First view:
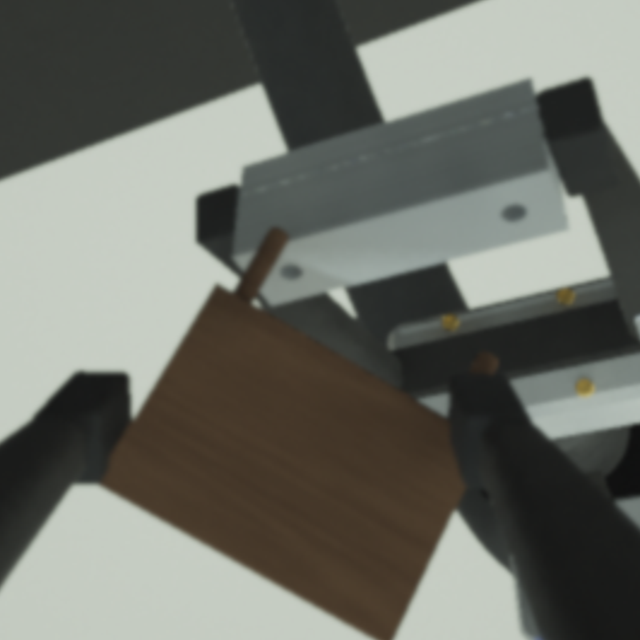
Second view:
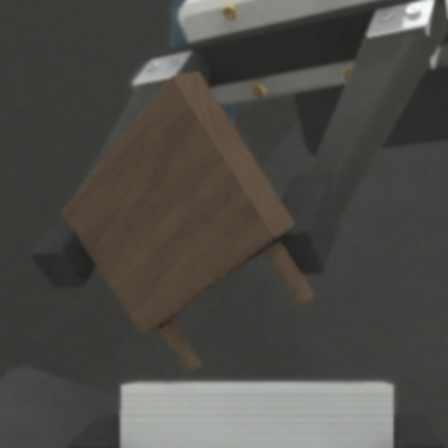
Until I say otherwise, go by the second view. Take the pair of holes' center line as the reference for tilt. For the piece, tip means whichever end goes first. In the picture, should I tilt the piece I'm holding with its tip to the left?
Yes
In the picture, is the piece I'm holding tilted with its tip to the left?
No
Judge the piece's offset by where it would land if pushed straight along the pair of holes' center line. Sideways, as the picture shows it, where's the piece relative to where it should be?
Too far left
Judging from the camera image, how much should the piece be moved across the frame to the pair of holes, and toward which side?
2.9 mm toward the right
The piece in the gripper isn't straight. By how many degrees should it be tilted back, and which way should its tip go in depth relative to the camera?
4°, tip toward the camera
